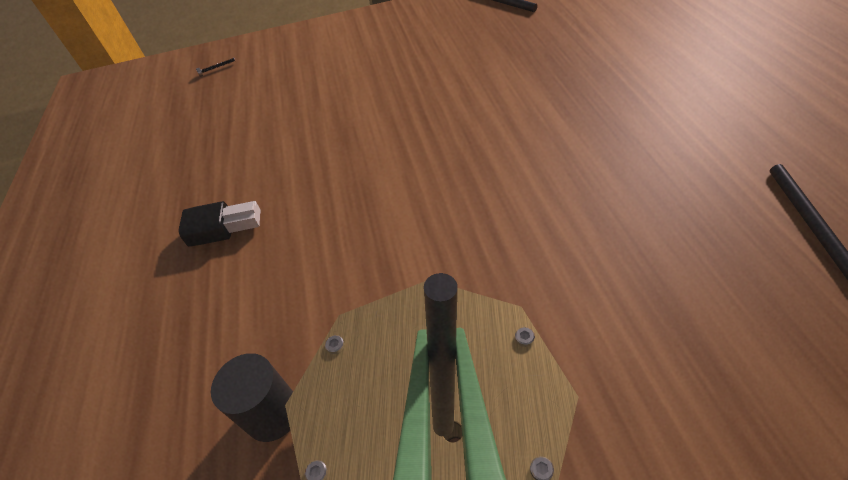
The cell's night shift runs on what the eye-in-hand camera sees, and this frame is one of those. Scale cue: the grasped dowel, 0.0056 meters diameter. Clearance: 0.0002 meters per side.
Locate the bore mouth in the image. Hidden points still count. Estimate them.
(452, 431)
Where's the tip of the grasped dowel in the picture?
(443, 425)
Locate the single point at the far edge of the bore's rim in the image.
(450, 421)
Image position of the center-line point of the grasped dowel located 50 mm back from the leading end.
(441, 334)
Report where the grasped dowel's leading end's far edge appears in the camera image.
(441, 415)
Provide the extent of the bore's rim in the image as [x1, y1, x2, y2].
[442, 421, 462, 442]
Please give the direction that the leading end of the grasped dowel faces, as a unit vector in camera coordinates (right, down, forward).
[0.04, 0.64, 0.77]
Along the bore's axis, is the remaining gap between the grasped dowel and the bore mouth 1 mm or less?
No
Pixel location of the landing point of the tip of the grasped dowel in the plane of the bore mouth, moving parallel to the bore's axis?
(446, 440)
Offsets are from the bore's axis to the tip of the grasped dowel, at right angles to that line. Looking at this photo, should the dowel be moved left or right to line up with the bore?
It should be moved right.
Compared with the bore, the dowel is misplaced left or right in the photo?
Left
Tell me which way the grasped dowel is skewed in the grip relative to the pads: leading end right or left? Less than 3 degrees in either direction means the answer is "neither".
neither
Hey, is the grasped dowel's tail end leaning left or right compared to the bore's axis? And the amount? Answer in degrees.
Right, 4 degrees
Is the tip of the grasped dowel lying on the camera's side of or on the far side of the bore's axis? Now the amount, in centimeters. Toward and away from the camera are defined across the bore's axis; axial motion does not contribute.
Camera's side, 0.2 cm
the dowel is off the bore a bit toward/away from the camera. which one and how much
toward, 2 mm
